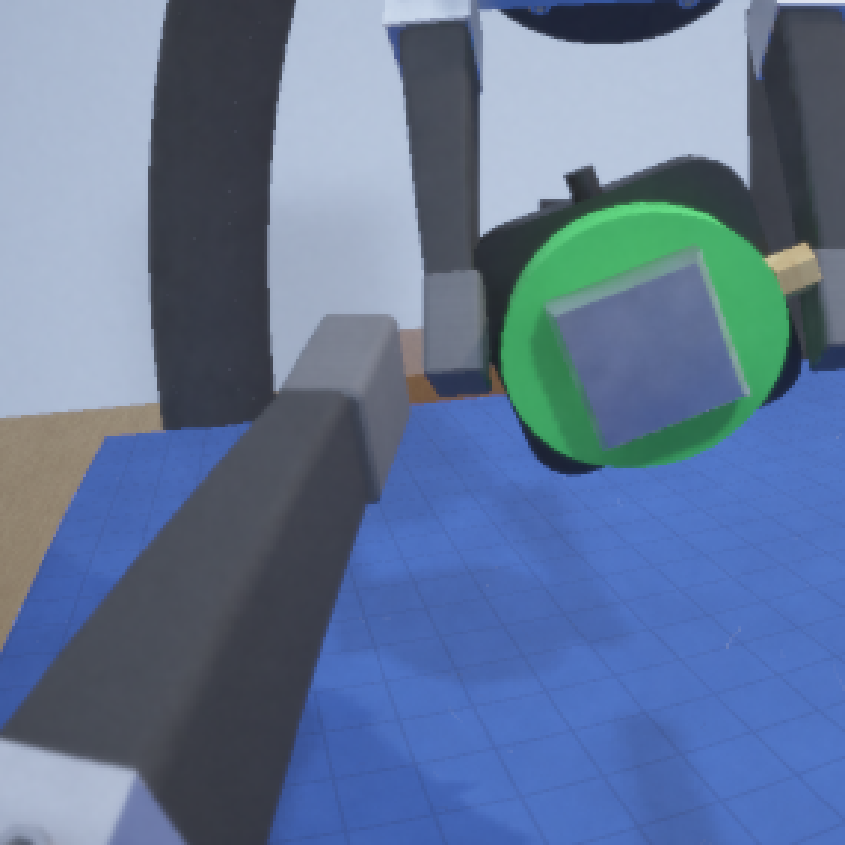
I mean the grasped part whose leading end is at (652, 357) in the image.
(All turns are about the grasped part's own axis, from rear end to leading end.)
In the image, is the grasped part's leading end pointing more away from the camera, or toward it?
toward
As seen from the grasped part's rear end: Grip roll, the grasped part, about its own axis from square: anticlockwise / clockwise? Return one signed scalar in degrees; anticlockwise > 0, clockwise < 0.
-18
